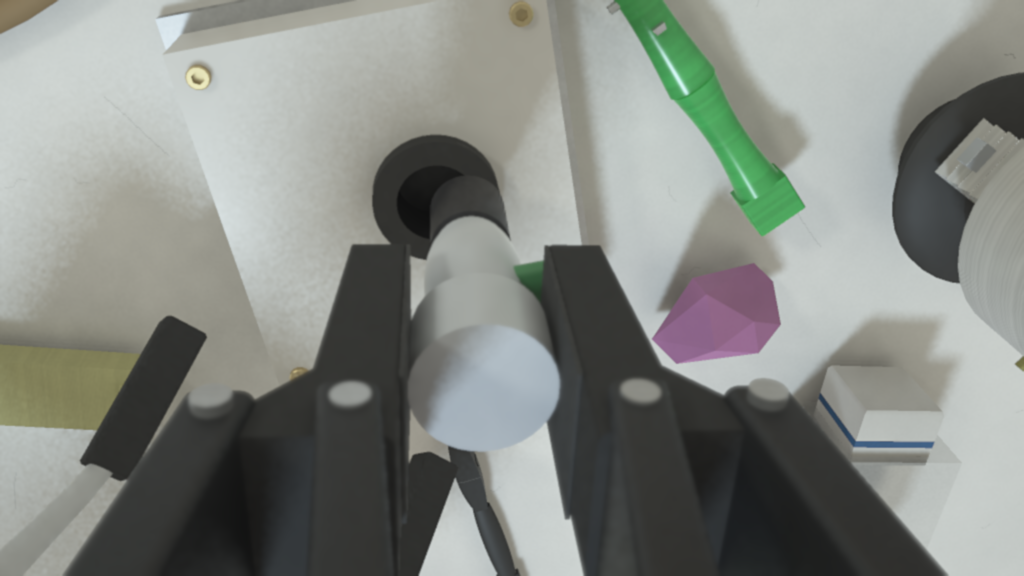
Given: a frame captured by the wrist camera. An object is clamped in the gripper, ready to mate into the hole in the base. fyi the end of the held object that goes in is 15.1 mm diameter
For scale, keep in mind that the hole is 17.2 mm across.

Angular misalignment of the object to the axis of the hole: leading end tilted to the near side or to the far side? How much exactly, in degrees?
0°
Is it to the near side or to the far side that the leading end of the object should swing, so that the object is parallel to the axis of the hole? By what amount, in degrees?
0°
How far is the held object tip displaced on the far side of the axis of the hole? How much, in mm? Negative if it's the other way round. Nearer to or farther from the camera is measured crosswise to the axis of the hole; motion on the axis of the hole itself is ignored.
-2.0
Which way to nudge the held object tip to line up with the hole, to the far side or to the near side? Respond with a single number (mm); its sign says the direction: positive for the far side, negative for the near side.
2.0
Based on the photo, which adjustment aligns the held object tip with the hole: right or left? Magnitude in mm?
6.1 mm left
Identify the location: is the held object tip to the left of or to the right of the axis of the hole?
right
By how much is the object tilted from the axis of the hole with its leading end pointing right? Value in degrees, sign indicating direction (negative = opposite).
2
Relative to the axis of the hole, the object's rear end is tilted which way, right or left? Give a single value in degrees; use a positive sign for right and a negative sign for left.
-2
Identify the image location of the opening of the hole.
x=436, y=203
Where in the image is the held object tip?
x=467, y=209
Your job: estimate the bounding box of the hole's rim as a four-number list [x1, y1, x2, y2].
[396, 165, 476, 239]
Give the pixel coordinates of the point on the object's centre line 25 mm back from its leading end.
x=472, y=263
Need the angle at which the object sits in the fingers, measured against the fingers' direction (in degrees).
0
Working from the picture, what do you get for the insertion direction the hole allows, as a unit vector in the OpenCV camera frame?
[-0.12, -0.47, 0.88]
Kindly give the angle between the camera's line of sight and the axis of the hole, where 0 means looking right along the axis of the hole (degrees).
23
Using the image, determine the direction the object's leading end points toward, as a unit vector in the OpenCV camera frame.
[-0.08, -0.47, 0.88]
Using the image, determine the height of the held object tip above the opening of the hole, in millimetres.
10.1
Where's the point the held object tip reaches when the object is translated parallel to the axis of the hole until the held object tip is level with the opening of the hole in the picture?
x=463, y=190
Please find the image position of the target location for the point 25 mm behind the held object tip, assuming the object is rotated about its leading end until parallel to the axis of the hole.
x=477, y=263
